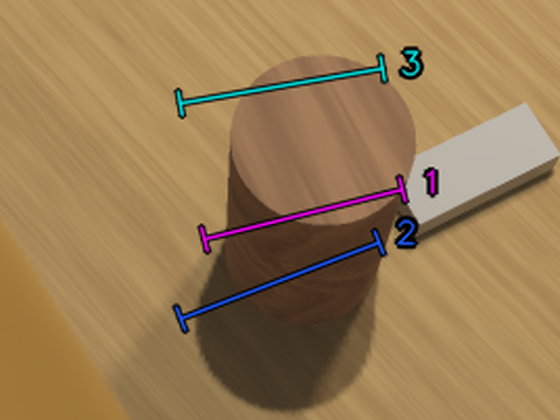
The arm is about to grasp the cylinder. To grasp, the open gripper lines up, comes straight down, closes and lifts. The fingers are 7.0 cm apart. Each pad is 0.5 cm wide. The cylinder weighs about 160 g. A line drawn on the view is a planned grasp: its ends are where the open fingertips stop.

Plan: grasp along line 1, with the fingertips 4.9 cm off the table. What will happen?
It's held firmly, and lifts cleanly.
